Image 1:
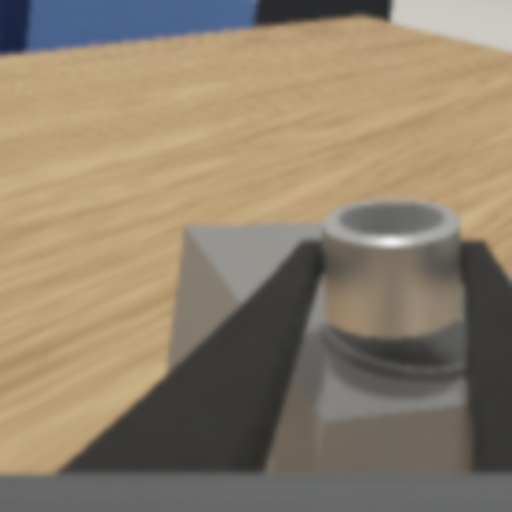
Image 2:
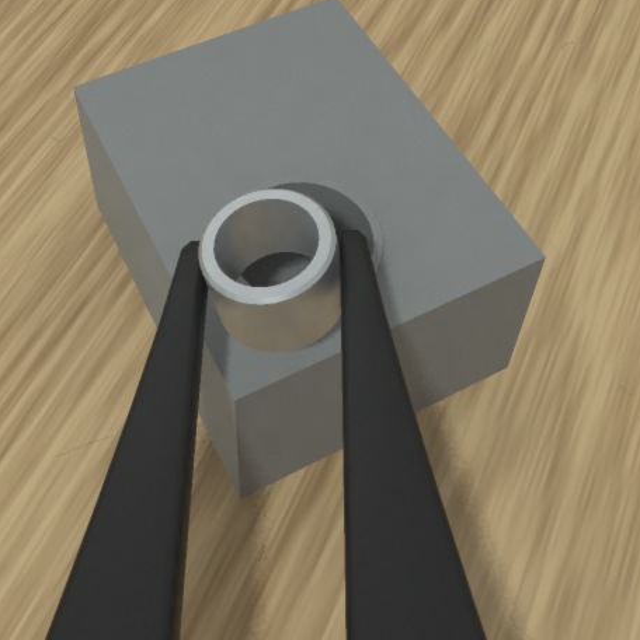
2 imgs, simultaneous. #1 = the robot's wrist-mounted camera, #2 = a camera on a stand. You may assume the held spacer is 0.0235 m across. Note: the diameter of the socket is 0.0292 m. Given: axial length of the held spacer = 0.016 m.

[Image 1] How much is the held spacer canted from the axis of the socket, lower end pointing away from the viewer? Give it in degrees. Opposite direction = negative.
0
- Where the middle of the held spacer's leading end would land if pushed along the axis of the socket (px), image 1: (380, 378)
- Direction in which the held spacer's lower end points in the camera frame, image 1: [0.00, 0.98, 0.18]
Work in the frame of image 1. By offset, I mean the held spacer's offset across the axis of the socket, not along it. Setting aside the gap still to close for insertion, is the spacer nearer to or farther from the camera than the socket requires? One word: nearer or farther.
nearer
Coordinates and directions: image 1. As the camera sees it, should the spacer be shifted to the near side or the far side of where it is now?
the far side
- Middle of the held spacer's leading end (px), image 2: (281, 293)
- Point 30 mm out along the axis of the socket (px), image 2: (304, 144)
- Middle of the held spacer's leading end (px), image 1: (392, 308)
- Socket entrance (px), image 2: (301, 239)
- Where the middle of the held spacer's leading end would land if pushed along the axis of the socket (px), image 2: (280, 330)
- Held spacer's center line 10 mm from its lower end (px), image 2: (272, 262)
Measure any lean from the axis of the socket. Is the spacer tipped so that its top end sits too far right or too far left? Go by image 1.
left
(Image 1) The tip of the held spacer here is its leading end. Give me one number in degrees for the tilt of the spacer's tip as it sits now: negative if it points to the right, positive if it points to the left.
-10°
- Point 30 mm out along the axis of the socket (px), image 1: (430, 183)
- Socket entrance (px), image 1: (405, 330)
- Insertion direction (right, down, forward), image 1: [-0.17, 0.97, 0.18]
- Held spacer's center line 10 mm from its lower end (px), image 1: (392, 253)
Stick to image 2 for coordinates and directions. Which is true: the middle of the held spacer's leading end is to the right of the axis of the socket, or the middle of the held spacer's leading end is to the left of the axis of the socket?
Left
